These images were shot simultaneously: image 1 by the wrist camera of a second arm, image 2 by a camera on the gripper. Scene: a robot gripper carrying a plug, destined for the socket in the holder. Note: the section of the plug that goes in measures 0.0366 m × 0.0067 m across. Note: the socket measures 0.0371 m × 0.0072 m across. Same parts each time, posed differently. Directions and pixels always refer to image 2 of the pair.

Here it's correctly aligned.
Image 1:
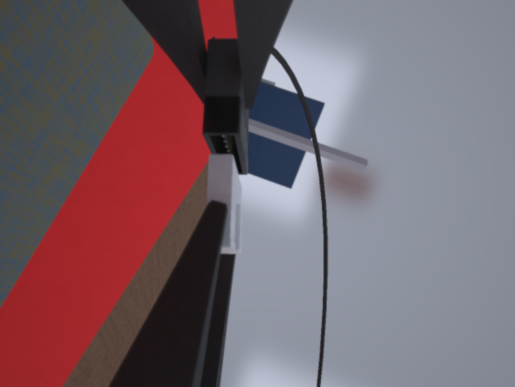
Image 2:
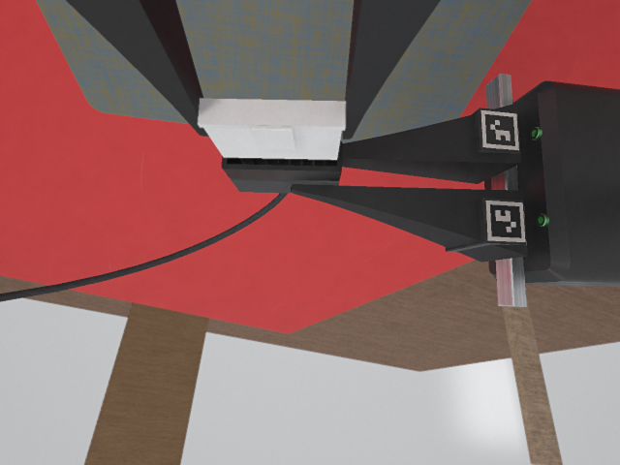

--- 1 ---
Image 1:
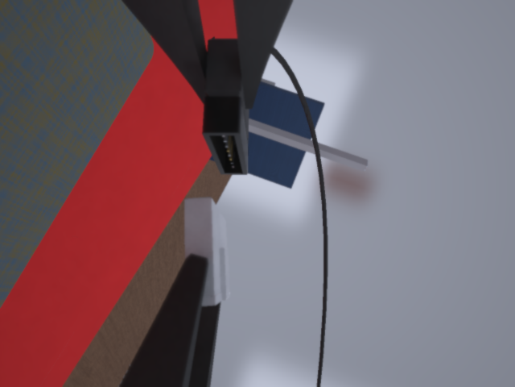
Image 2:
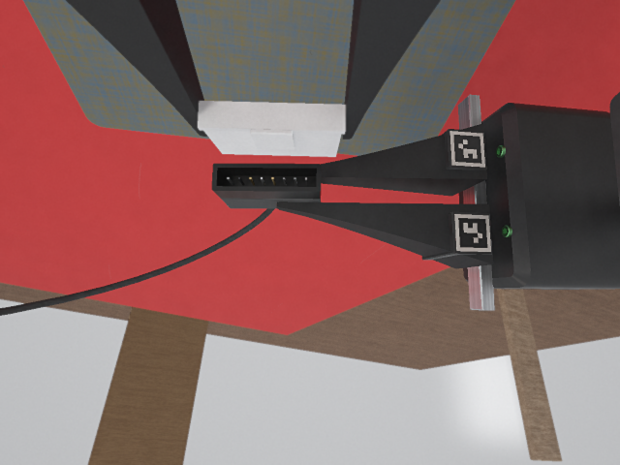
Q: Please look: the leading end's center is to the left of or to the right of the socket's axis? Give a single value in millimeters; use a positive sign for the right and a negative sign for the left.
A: 7.7
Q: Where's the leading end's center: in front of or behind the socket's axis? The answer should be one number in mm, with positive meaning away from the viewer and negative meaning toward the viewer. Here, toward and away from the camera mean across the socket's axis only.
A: 2.3
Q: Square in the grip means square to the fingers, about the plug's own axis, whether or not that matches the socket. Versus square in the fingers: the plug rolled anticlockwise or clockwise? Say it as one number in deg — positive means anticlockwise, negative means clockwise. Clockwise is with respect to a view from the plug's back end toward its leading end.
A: 0
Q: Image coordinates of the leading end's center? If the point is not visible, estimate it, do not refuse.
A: [279, 145]
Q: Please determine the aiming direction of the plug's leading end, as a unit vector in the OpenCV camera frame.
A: [-0.01, 0.09, 1.00]
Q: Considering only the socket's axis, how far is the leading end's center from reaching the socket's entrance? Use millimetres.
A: 19.6 mm

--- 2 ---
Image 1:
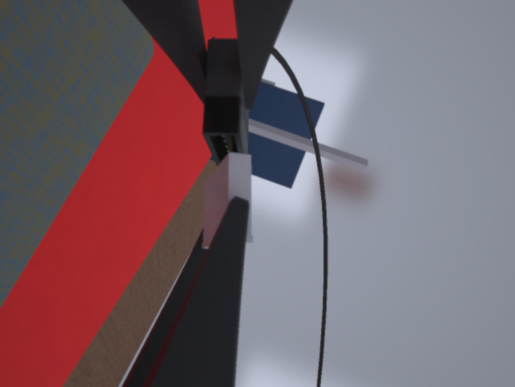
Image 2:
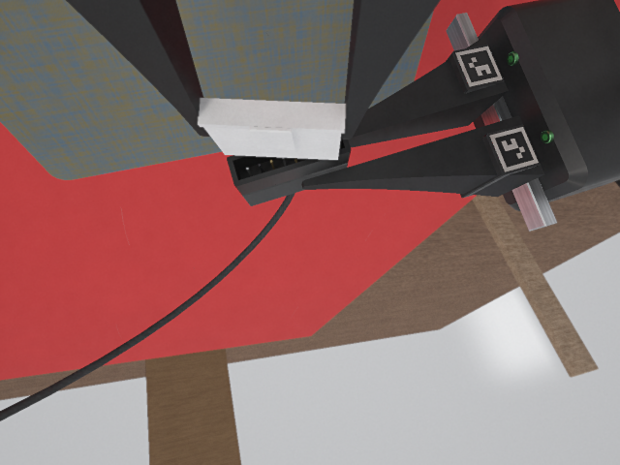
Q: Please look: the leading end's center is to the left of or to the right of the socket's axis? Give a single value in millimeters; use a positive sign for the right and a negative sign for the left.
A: -1.8
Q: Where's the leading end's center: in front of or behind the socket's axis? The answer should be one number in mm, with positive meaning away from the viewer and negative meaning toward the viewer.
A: 1.2
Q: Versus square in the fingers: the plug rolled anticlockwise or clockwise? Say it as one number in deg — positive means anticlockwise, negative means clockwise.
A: -2
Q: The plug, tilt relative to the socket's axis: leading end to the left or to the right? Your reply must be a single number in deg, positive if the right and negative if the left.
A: 1
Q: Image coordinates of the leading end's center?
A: [281, 147]
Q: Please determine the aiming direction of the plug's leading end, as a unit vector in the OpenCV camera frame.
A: [0.03, 0.14, 0.99]
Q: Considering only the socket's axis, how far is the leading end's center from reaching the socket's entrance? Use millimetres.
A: 3.8 mm

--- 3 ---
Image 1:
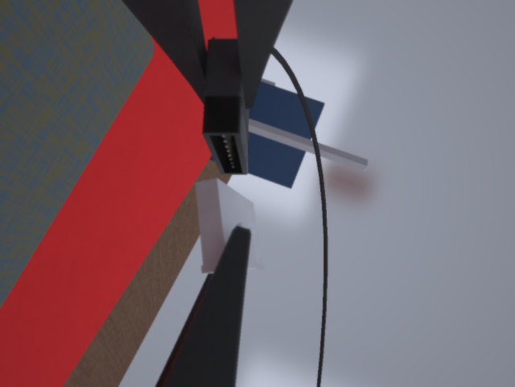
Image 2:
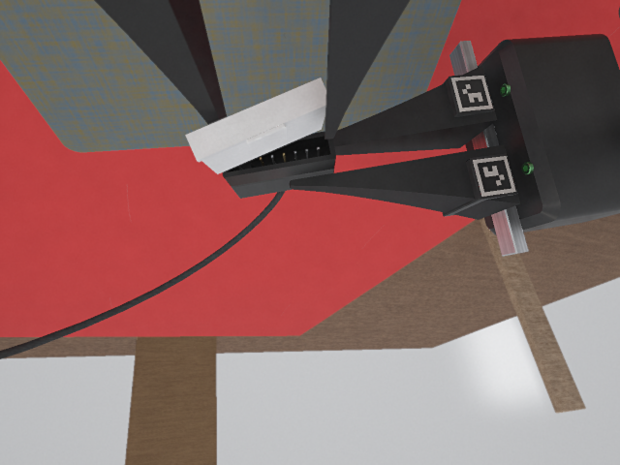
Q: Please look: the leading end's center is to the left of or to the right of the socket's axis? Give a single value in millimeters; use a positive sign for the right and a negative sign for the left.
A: -2.7
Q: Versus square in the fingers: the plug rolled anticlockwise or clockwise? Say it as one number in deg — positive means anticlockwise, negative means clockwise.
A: 26
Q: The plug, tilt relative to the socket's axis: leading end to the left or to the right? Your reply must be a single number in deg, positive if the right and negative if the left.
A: -1
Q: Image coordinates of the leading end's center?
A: [265, 142]
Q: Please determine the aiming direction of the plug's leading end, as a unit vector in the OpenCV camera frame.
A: [-0.06, 0.02, 1.00]
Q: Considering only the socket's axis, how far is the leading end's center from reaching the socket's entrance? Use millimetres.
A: 11.9 mm

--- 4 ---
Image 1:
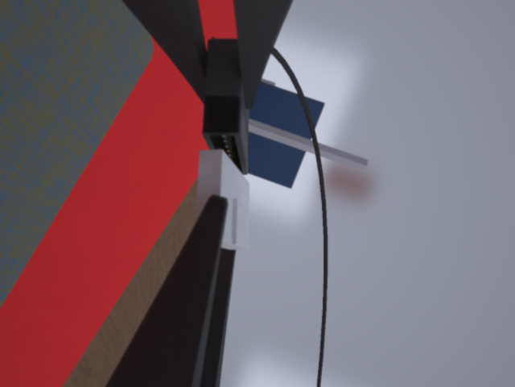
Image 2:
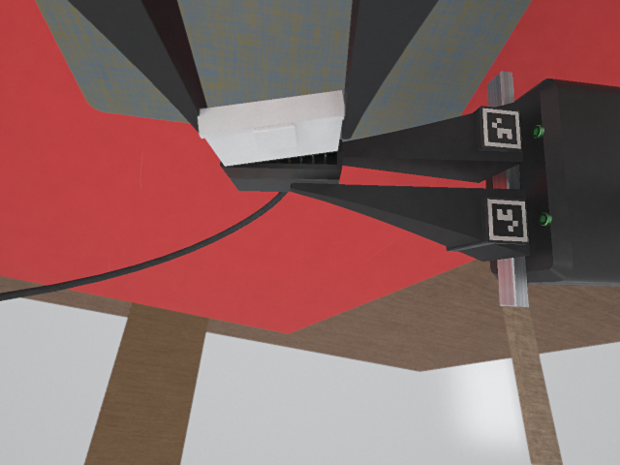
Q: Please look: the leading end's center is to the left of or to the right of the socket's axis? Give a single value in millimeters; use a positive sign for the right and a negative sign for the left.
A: -0.1
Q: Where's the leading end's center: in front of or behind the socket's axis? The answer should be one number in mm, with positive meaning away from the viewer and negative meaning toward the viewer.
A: 0.0
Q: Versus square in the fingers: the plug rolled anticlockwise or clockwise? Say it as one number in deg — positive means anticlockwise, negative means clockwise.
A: 9
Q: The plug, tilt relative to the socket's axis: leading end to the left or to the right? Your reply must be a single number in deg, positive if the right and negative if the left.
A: 0
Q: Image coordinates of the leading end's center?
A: [280, 148]
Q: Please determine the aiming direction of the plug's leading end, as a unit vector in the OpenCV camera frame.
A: [0.01, 0.17, 0.99]
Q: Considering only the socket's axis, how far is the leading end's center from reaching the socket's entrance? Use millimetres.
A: 3.9 mm
